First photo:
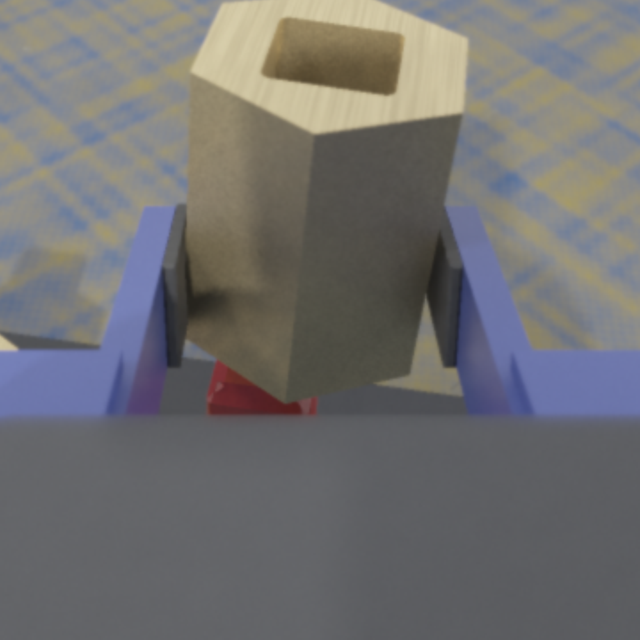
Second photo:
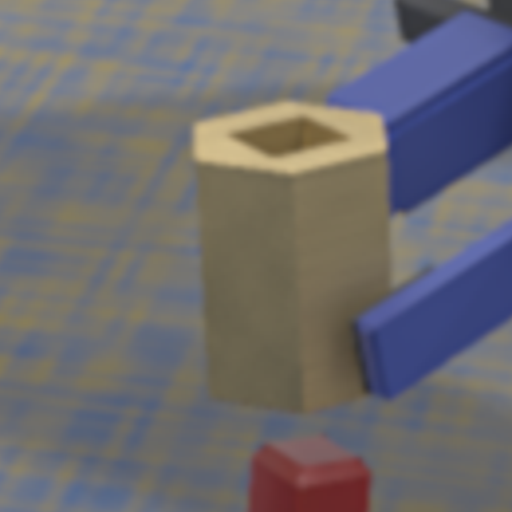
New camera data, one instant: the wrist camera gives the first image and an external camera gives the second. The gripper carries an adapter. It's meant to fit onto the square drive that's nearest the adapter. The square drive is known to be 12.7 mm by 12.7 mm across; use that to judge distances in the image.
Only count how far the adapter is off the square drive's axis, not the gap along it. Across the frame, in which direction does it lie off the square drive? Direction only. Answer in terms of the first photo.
right
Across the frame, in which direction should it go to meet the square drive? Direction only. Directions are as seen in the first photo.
left
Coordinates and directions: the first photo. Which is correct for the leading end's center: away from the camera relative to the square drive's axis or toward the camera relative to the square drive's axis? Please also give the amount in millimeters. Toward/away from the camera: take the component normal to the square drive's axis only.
toward, 1 mm
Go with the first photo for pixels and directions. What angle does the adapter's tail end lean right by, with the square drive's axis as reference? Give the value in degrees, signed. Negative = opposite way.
3
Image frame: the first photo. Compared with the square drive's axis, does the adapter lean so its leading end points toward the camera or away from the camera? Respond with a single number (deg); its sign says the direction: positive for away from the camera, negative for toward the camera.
-7
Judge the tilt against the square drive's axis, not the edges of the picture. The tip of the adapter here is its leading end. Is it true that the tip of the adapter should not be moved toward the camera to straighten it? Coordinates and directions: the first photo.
Yes
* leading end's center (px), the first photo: [305, 314]
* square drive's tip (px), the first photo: [265, 359]
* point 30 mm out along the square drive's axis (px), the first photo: [268, 178]
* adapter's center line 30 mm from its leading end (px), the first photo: [330, 94]
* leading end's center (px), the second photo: [300, 374]
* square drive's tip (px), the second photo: [312, 450]
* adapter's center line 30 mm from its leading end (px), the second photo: [290, 168]
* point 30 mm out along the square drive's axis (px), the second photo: [329, 243]
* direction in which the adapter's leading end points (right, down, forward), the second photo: [0.05, 0.97, 0.23]
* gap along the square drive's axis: 9 mm
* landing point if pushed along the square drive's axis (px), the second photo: [295, 438]
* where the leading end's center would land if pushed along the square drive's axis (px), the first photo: [302, 365]
